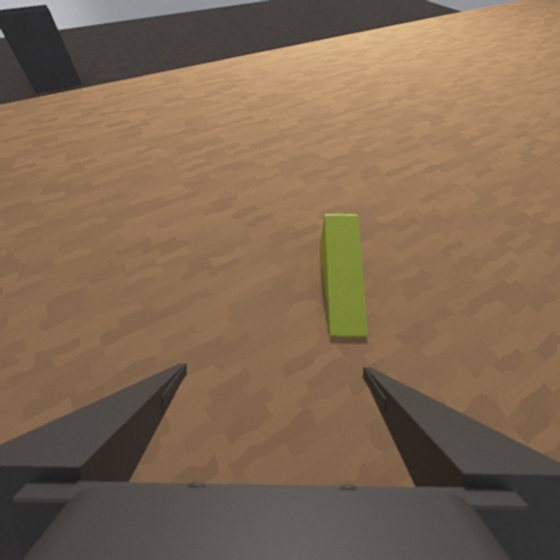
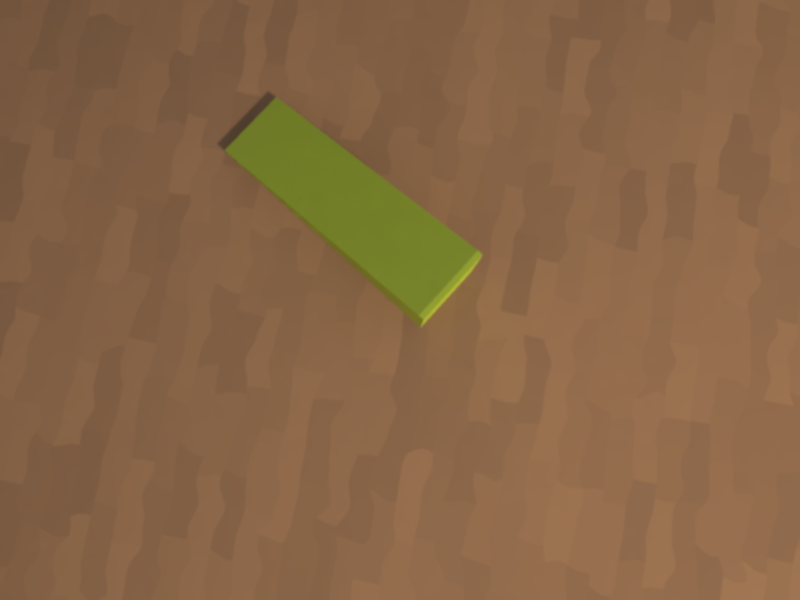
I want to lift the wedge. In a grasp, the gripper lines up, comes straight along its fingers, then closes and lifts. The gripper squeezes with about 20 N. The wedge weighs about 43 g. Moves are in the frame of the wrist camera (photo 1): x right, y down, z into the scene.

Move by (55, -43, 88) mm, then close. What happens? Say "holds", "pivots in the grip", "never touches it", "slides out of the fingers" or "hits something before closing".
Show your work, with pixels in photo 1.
Open fingertips: (289, 282) and (403, 284)
Their height above the table: 9 mm
Way in: clear.
The fingers overlap it by 10 mm from their tips.
Width at the pads: 26 mm
Once gripped, the pads press on it head-on.
Weight: about 43 g
Center of mass: (341, 263)
The pads can hold that.
Answer: holds

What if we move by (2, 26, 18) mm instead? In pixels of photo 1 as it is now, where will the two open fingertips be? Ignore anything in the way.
(199, 405) and (357, 408)

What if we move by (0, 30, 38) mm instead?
(204, 399) and (347, 402)

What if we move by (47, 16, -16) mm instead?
(278, 413) and (472, 416)

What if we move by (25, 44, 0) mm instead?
(236, 454) and (411, 457)
